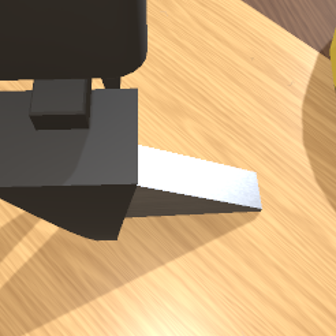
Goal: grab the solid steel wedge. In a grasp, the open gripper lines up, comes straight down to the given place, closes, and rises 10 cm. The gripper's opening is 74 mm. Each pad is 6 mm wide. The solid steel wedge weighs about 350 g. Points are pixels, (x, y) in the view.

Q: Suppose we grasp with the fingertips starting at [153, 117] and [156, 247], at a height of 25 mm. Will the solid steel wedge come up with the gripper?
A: Yes.
